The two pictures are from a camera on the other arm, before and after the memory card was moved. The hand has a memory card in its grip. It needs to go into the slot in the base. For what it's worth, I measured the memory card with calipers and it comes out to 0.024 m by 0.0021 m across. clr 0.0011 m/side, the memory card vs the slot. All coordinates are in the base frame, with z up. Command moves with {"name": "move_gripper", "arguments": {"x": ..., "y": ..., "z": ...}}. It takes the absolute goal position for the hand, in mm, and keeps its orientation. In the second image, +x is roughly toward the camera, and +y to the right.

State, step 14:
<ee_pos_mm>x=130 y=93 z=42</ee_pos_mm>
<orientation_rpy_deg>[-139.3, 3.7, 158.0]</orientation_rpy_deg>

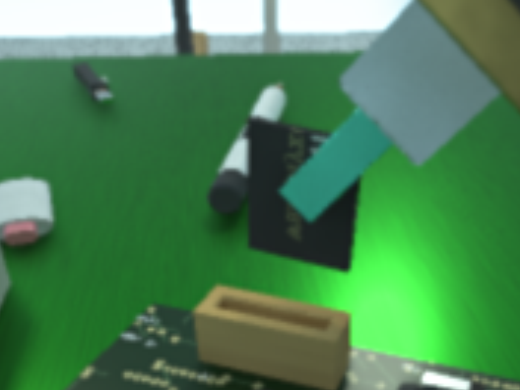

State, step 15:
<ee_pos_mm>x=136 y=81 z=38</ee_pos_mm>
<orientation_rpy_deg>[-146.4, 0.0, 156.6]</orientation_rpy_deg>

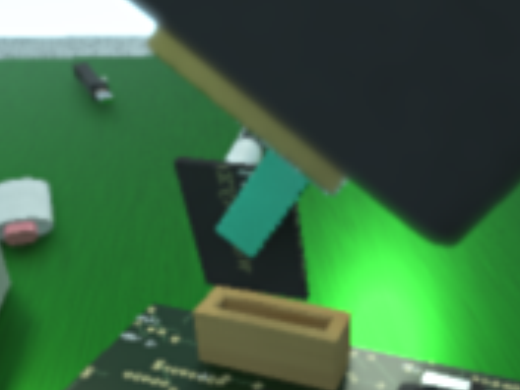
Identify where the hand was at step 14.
x=130 y=93 z=42
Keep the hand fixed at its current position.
{"name": "move_gripper", "arguments": {"x": 136, "y": 81, "z": 38}}
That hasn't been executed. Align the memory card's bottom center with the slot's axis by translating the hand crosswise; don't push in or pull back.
{"name": "move_gripper", "arguments": {"x": 137, "y": 84, "z": 38}}
